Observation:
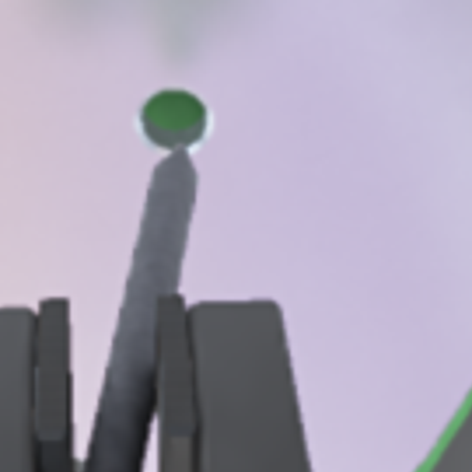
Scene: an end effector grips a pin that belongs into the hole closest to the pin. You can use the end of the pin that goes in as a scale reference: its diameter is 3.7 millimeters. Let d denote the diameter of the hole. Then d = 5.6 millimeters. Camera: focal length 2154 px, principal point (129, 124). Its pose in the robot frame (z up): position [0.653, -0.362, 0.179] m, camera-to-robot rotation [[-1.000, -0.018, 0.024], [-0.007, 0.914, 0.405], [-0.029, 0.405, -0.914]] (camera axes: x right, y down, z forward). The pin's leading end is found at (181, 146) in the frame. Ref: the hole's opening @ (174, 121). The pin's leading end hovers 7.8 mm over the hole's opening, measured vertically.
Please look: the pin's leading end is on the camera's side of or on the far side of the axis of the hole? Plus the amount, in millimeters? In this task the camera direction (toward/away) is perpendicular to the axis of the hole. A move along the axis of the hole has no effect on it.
1.4 mm to the camera's side

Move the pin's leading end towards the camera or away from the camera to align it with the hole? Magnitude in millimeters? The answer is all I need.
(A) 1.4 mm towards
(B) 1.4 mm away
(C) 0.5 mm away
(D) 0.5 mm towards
B

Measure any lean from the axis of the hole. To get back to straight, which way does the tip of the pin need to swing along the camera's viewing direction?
Away from the camera

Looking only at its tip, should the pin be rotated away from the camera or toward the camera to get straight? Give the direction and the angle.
Away from the camera, 3.0°

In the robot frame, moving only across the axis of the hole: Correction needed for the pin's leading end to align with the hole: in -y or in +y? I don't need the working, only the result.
+y

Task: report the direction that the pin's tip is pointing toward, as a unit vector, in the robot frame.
[-0.09, -0.05, -0.99]

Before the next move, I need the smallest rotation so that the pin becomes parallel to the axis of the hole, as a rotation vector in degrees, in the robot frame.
[3, -5, 0]

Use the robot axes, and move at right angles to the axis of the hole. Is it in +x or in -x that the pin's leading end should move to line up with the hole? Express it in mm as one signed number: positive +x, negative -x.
0.7
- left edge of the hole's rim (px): (140, 120)
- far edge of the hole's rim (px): (173, 152)
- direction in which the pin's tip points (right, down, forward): [0.12, -0.45, 0.89]
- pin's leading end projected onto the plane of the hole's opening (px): (182, 106)
